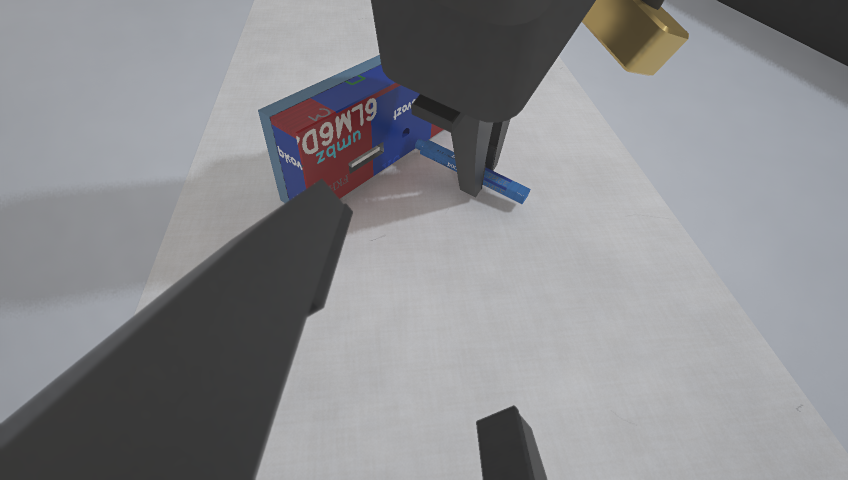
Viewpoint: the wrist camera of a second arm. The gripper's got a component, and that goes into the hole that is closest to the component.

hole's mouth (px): x=405, y=133
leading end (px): x=417, y=143
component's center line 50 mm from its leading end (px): x=485, y=176
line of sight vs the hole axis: 57 deg
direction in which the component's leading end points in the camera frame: [-0.85, -0.47, 0.25]
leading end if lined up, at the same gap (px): x=416, y=138
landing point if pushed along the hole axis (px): x=406, y=137
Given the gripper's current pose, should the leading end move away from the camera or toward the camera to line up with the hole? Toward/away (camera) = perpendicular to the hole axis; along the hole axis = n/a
toward
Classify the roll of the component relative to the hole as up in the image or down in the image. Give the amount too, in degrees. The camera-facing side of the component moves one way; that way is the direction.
Hard to tell from this view: probably between 24 deg up and 17 deg down. A closer look or another angle would help.
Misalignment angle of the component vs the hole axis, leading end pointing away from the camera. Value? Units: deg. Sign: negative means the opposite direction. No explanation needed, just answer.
-10
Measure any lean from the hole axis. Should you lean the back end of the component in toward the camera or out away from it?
toward
